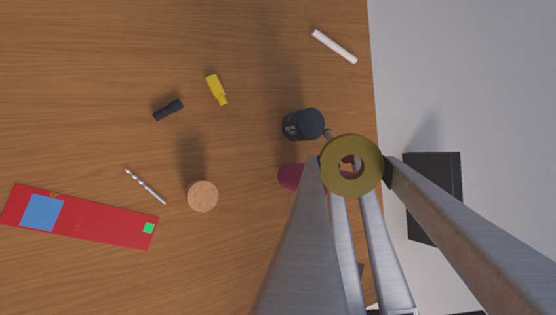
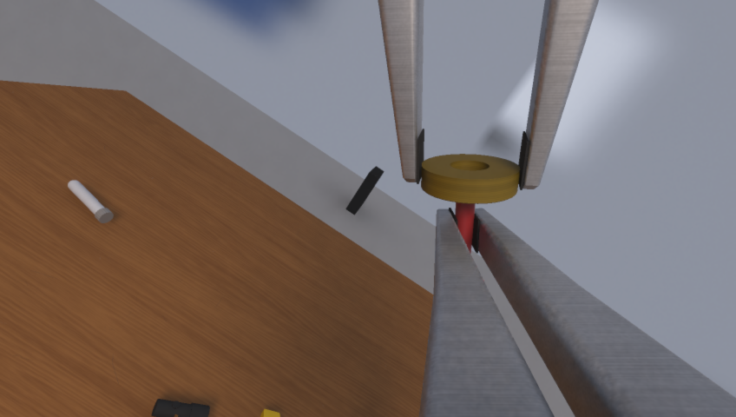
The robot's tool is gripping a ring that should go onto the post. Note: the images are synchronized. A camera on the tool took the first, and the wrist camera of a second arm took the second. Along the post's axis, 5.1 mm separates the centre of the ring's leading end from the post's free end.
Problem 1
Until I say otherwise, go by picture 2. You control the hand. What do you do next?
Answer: It's lined up and straight, so slide it straight on.
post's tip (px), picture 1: [346, 157]
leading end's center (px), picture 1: [348, 163]
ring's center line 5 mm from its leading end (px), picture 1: [350, 165]
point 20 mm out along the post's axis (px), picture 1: [353, 166]
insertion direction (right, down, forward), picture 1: [0.06, -0.21, 0.97]
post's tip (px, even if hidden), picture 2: [465, 199]
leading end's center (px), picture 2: [467, 187]
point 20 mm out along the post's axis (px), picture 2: [470, 143]
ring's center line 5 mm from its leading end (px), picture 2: [468, 173]
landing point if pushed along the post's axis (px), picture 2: [466, 201]
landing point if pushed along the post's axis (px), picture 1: [346, 161]
